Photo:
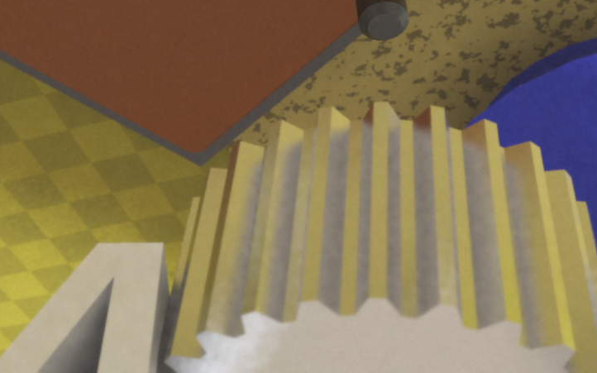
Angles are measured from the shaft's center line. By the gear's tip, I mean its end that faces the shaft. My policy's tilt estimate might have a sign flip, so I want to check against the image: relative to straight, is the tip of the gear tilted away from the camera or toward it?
The tip is tilted away from the camera.

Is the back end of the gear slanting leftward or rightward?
It slants leftward.

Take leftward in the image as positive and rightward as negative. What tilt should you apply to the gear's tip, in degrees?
5.9°

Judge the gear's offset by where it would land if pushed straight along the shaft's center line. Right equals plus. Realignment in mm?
3.0 mm
